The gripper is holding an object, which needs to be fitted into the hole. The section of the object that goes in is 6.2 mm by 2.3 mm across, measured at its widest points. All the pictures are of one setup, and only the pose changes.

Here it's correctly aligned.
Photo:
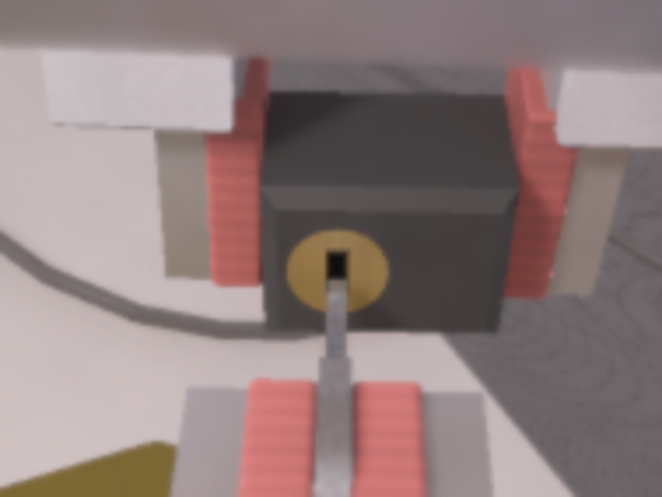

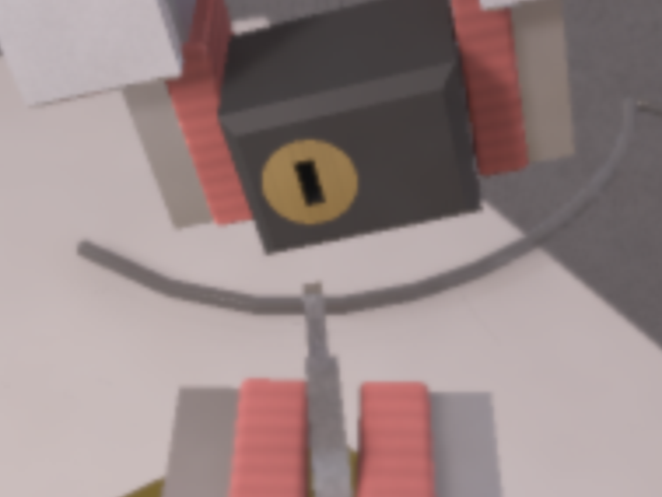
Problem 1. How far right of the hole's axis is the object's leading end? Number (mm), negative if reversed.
1.0
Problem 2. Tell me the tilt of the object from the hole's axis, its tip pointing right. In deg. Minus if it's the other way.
-5
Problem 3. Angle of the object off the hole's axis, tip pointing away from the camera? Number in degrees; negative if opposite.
1
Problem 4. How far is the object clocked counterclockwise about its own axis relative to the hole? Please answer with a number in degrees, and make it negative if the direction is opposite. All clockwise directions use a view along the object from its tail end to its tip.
-12
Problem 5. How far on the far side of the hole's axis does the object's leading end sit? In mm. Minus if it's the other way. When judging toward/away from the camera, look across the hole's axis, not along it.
2.7
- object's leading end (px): [312, 289]
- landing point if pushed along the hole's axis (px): [316, 201]

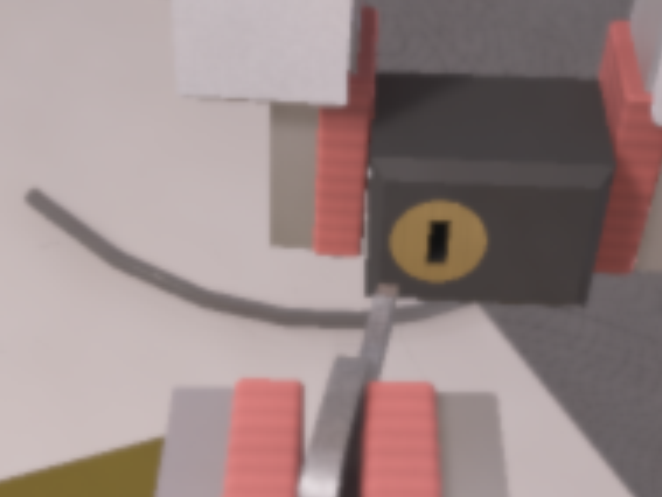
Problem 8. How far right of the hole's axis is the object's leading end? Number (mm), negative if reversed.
-6.1
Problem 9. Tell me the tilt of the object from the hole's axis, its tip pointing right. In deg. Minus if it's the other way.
8
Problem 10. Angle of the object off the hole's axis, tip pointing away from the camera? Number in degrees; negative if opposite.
1
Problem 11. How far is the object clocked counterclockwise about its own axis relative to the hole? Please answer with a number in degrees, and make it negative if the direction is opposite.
0
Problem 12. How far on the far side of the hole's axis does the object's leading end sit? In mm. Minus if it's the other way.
-2.5
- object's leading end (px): [388, 291]
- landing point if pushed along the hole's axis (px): [390, 226]

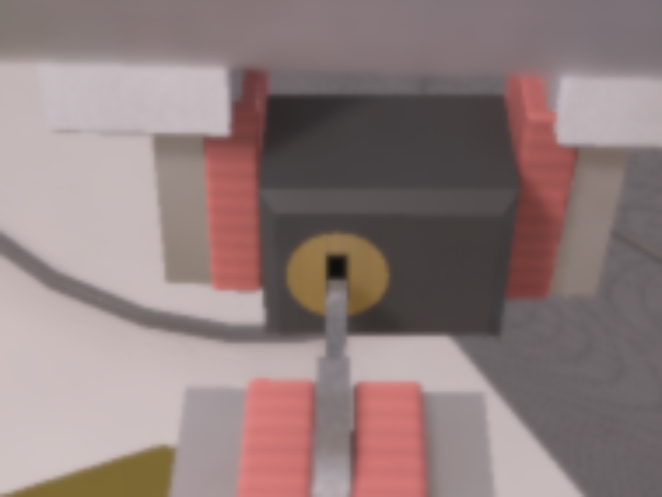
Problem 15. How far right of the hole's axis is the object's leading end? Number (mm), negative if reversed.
0.0
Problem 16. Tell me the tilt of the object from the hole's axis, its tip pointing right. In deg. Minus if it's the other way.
0
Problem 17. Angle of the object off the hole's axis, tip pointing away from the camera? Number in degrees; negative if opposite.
0
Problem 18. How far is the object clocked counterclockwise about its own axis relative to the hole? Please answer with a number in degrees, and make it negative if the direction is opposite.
0
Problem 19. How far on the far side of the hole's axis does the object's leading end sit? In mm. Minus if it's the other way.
0.2
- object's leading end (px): [337, 285]
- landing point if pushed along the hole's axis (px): [337, 277]

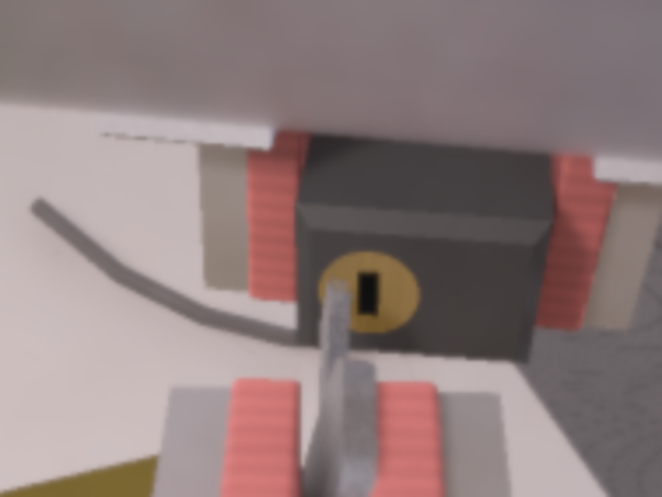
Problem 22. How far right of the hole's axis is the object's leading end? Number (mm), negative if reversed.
-3.9
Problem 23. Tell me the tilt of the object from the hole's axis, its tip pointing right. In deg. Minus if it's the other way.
-5
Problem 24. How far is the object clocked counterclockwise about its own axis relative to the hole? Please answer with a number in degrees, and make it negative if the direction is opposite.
-12
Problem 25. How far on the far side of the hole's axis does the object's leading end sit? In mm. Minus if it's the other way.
-2.2
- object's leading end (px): [336, 285]
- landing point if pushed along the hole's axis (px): [338, 274]

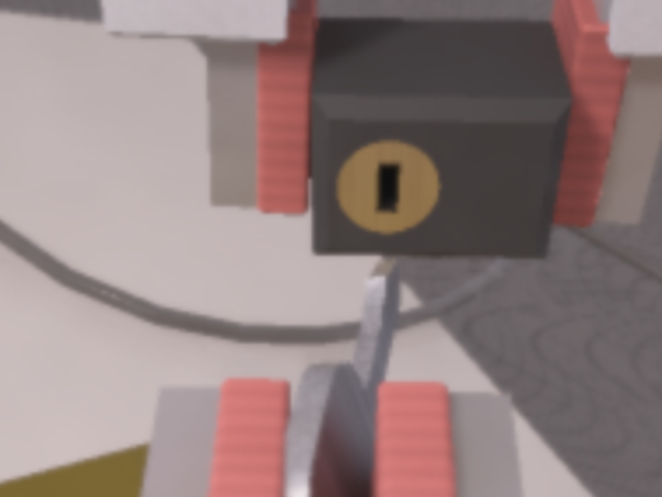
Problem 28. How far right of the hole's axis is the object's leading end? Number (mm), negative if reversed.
-0.2
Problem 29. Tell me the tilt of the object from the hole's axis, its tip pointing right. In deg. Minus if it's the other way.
10
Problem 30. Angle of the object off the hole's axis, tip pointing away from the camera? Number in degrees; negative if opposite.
-9
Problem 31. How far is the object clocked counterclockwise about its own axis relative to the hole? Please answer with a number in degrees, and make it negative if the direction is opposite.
16
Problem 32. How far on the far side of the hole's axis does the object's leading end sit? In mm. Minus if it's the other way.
4.3
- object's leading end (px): [388, 266]
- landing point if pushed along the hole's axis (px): [387, 219]

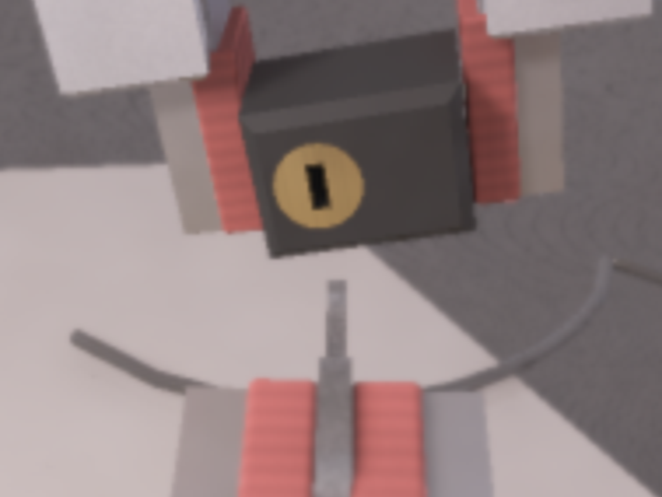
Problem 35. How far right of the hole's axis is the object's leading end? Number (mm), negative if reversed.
3.7
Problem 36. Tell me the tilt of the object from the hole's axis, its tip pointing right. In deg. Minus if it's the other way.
-2
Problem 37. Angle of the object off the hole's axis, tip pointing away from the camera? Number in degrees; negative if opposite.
-8
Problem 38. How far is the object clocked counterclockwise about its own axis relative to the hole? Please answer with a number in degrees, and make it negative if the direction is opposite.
-11
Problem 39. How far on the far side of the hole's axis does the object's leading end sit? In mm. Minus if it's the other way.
-0.3
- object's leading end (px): [337, 285]
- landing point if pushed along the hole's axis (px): [345, 187]

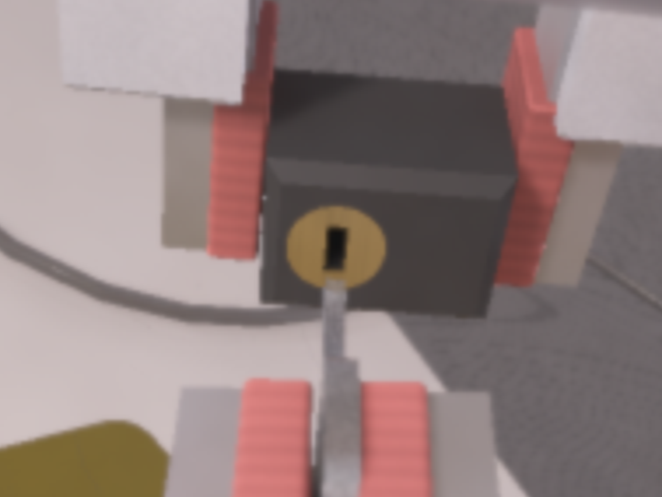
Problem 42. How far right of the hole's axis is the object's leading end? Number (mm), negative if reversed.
-0.1
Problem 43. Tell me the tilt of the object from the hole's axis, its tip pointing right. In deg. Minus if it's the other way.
0
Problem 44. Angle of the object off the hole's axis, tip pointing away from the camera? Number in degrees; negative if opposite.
0
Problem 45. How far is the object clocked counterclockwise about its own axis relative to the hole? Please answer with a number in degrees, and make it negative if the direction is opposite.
0
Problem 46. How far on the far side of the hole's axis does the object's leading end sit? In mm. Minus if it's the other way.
0.1
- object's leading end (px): [334, 285]
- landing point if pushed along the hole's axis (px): [335, 249]
